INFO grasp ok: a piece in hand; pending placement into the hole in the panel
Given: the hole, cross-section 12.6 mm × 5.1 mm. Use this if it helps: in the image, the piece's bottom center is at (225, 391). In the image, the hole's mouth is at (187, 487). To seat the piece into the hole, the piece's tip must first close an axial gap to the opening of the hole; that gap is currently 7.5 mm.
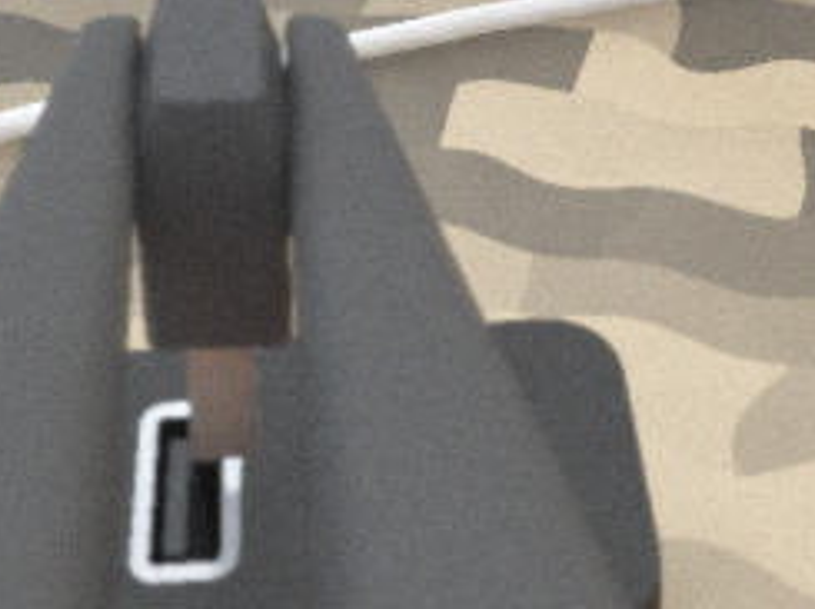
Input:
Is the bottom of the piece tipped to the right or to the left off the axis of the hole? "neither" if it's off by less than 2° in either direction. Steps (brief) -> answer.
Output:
Bottom at (225, 391)
30 mm back along its center line: (207, 45)
If it were straight, that would be at (155, 52)
The difference has a component of 52.2 px to the right
At about 16.55 px/mm, that's 52.2 / 16.55 = 3.2 mm
Its rear end leans asin(3.2 / 30) = 6° that way, so its bottom points to the left
So: left
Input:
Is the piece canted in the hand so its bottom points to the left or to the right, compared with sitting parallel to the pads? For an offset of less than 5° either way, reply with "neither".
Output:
neither
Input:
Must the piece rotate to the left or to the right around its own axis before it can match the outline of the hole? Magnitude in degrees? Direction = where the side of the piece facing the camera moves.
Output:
2° left
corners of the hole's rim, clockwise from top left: (156, 417), (226, 412), (221, 563), (146, 568)
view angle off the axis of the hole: 39°
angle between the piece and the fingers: 89°
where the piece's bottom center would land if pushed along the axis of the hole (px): (240, 462)
